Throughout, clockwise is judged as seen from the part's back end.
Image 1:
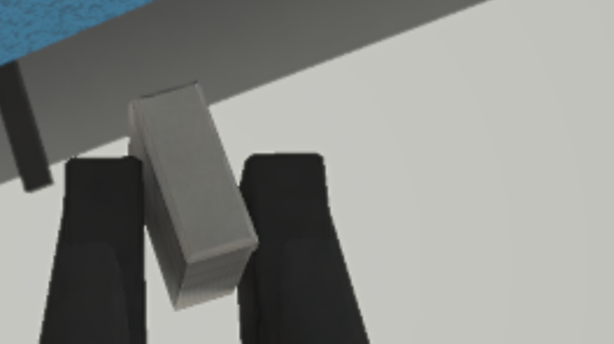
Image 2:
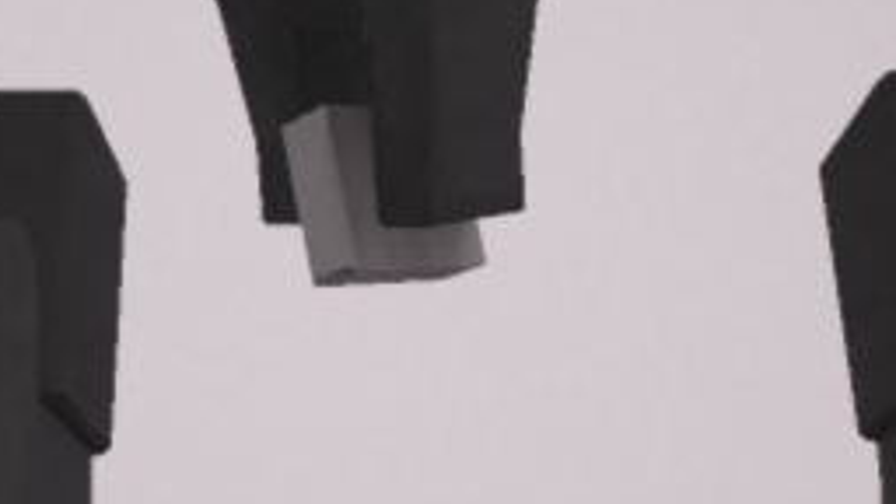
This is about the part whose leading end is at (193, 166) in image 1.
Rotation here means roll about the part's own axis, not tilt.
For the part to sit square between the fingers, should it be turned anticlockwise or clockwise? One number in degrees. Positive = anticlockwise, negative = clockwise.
17

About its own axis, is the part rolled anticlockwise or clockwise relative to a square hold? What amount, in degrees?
Clockwise, 17°
